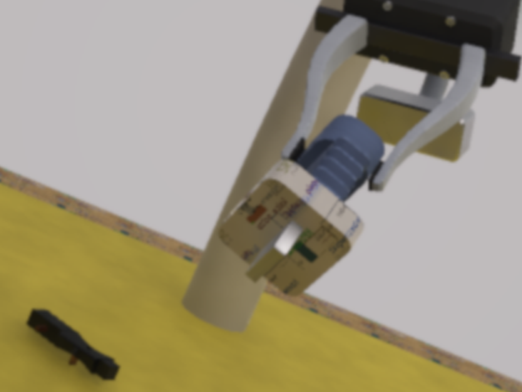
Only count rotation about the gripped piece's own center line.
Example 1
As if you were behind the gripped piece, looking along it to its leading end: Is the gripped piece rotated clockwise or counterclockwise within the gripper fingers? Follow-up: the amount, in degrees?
Counterclockwise, 31°
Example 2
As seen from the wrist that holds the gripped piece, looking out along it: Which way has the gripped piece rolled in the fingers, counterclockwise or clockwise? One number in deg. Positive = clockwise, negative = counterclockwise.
-31
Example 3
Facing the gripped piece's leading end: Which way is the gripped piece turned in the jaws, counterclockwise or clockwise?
Clockwise
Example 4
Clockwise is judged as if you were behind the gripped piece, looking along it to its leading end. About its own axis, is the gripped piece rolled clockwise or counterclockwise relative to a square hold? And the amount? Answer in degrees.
Counterclockwise, 31°
